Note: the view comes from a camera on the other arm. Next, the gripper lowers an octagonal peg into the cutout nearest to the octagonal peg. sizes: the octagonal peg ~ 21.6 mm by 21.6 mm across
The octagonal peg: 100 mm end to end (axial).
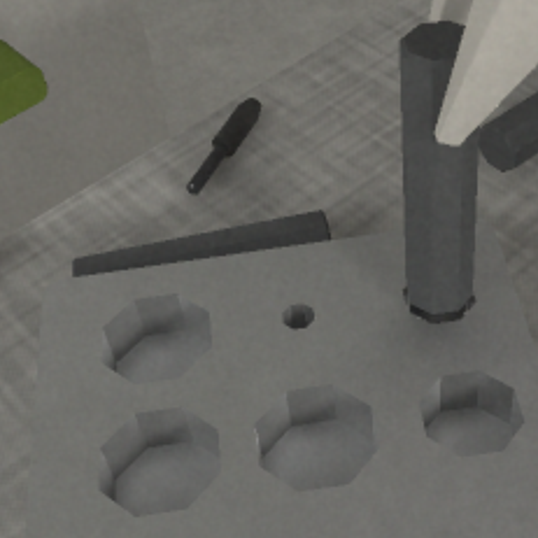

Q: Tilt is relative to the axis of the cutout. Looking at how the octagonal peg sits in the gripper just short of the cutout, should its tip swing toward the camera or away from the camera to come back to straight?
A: Its tip should swing 3° away from the camera.

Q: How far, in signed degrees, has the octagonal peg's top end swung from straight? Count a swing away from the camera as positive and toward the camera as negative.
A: +3°

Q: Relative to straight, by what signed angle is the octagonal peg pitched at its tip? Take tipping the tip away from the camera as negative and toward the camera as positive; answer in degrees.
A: +3°
